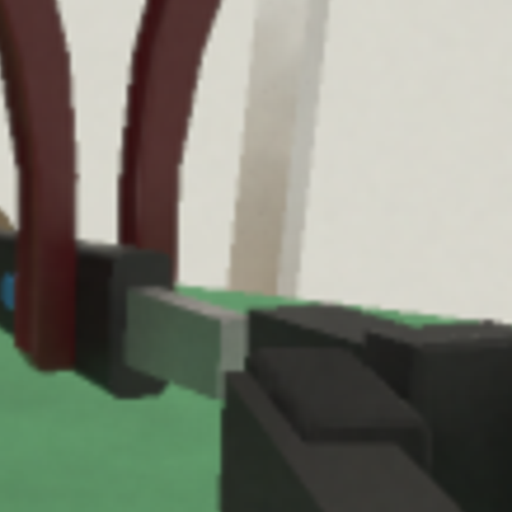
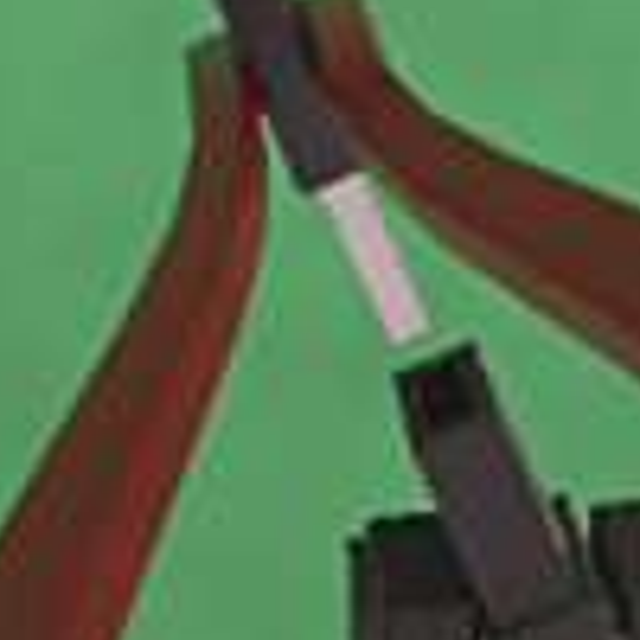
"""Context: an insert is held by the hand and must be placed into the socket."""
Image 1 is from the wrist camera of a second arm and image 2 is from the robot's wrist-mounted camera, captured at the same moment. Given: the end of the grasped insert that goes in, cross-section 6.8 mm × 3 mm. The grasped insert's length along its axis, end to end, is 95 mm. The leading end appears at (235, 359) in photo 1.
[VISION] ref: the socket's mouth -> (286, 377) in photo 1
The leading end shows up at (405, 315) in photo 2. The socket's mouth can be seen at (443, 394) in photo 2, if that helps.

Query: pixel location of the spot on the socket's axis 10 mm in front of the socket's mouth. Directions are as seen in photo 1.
(221, 354)
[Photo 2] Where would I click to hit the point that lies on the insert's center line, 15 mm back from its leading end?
(331, 158)
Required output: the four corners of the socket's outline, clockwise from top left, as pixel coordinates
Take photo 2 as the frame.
(413, 377), (457, 358), (474, 412), (428, 432)
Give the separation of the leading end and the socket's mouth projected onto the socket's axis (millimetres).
7.8
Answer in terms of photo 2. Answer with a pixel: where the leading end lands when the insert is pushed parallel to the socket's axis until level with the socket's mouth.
(443, 394)
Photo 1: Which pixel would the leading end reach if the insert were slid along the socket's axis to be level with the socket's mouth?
(286, 377)
